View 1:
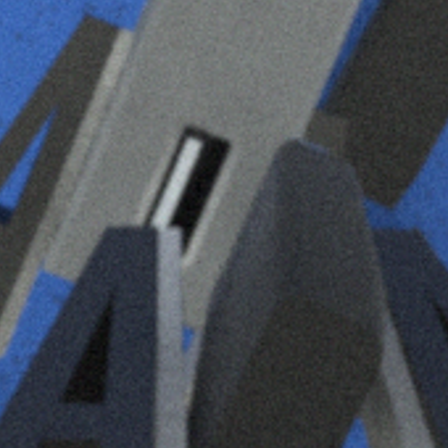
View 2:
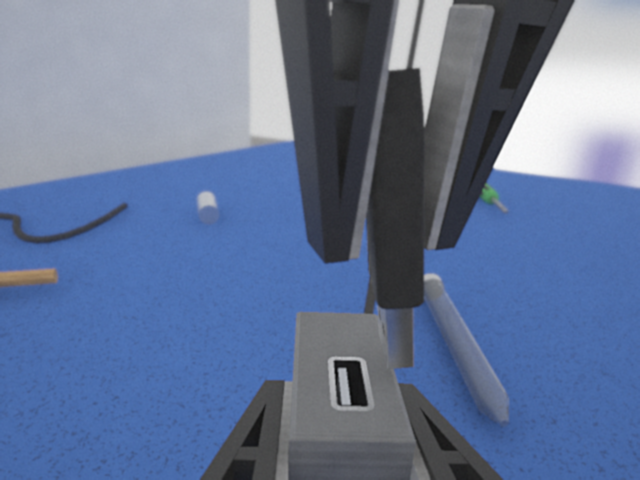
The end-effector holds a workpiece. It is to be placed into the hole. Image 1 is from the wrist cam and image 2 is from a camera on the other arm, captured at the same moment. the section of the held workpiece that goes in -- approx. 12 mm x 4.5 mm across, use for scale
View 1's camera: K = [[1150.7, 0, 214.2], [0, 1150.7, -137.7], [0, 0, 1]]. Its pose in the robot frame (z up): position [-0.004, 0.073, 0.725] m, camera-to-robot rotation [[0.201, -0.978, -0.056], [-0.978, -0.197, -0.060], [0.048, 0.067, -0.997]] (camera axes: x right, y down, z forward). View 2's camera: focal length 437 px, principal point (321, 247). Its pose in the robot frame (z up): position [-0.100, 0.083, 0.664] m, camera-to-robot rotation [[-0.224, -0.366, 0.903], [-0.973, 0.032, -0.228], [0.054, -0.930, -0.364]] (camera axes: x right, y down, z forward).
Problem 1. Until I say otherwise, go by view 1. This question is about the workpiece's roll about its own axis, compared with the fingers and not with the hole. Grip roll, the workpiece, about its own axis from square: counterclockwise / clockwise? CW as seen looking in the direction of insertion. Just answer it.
clockwise

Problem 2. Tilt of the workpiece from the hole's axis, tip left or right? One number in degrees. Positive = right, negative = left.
5.8

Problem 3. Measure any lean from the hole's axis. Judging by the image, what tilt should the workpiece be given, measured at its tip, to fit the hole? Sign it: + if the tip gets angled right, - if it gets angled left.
-5.8°

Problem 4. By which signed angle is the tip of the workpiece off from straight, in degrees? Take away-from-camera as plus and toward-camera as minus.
+4.4°

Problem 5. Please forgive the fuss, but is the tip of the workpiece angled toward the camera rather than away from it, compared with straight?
No

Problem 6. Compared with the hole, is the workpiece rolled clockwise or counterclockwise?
clockwise

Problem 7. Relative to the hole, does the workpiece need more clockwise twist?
No.
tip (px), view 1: (282, 199)
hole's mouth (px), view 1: (184, 192)
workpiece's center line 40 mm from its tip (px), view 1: (281, 390)
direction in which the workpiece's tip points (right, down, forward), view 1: [0.06, 0.01, 1.00]
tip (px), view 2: (395, 348)
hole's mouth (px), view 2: (349, 381)
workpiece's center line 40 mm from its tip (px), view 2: (389, 113)
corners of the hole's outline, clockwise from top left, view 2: (333, 359), (360, 360), (368, 407), (337, 406)
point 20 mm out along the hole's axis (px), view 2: (358, 274)
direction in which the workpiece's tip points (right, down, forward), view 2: [0.08, 0.94, 0.34]
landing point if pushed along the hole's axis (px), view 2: (392, 368)
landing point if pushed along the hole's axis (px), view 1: (278, 185)

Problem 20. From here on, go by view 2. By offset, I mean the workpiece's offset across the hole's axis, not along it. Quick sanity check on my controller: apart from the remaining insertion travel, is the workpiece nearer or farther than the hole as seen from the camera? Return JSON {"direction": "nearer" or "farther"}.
{"direction": "farther"}

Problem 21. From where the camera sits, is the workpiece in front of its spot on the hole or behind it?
behind
